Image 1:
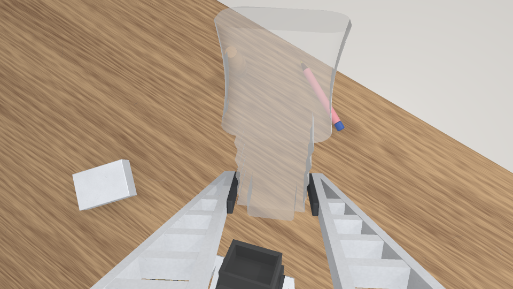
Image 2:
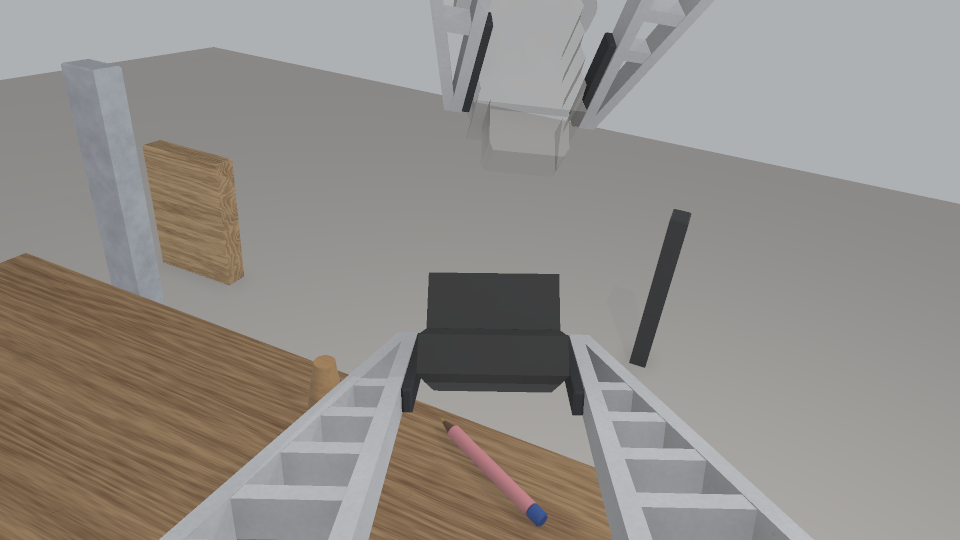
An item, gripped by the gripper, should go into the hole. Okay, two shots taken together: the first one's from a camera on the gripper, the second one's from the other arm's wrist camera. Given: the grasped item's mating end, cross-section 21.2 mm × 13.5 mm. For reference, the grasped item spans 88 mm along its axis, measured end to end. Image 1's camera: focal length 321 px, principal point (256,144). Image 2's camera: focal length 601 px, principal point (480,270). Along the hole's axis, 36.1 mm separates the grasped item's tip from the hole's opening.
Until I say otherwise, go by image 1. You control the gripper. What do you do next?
Turn the item 10° clockwise, as seen from its rear end. Shift the item 9.9 mm left and 6.2 mm to the near side. Then slide it straight in.

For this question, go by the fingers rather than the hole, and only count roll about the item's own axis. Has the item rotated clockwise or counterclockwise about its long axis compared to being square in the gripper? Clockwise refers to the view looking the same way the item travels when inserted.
clockwise
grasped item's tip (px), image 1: (271,208)
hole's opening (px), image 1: (251,262)
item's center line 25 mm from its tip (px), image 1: (273,169)
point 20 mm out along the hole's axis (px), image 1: (250,239)
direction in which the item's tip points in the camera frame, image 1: [-0.01, 0.79, 0.61]
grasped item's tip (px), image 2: (523,163)
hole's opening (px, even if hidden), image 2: (493,285)
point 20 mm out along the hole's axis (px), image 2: (494,206)
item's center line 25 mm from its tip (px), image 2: (524,83)
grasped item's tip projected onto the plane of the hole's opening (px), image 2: (524,294)
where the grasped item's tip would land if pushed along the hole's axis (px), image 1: (269,252)
